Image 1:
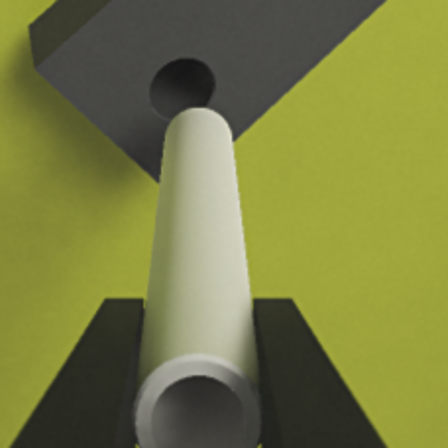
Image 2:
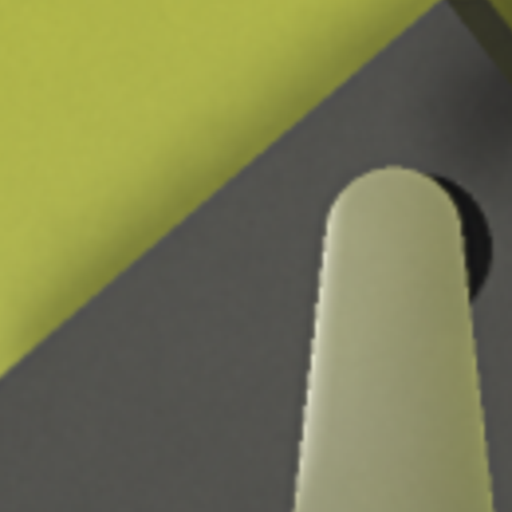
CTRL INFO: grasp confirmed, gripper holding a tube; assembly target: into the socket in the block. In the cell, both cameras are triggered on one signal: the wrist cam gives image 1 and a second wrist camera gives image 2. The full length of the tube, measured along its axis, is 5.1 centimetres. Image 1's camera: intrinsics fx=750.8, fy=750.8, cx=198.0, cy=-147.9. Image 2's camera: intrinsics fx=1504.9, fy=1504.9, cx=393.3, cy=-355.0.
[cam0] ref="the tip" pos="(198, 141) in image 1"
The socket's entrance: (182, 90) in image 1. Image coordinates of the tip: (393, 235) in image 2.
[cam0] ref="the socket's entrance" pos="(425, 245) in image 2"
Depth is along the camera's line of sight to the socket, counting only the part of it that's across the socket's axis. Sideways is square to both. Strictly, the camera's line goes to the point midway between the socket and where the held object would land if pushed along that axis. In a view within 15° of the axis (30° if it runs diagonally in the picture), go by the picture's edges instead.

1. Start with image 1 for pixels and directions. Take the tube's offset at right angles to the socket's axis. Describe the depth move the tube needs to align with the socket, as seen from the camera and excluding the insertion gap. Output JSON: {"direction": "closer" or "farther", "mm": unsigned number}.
{"direction": "closer", "mm": 1.9}

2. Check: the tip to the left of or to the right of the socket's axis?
left

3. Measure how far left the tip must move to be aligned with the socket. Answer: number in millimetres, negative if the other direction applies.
-1.2

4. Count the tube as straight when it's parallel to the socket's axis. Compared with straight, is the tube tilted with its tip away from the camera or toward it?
It's tilted with its tip away from the camera.

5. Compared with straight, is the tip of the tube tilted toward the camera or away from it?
The tip is tilted 18° away from the camera.

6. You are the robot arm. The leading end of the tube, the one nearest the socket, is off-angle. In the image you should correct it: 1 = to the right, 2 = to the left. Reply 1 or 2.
2

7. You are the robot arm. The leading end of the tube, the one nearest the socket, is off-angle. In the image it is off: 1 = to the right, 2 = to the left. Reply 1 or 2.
1
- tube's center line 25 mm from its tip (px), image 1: (198, 234)
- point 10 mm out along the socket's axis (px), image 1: (201, 127)
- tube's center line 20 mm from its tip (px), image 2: (393, 378)
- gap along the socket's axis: 9.8 mm
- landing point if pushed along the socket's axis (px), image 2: (430, 213)
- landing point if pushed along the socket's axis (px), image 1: (180, 104)
